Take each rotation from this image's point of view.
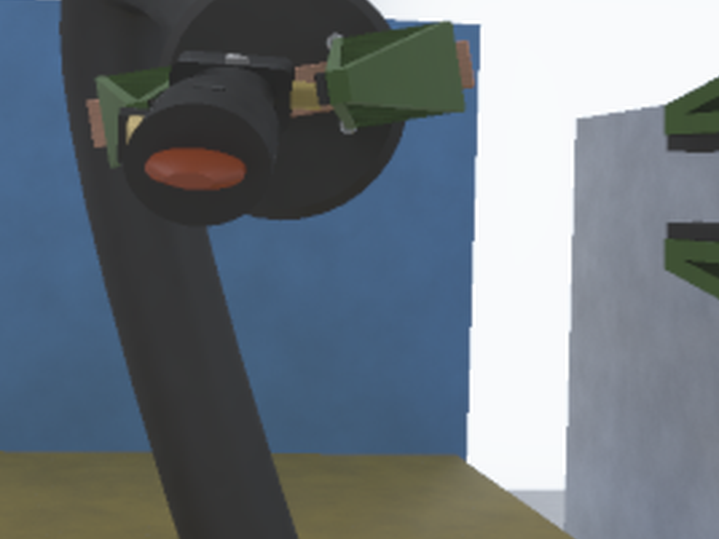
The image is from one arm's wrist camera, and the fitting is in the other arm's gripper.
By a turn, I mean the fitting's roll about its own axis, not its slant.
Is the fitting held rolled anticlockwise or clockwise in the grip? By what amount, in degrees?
13° clockwise
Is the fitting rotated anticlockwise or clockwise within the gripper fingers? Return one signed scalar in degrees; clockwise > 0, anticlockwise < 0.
13
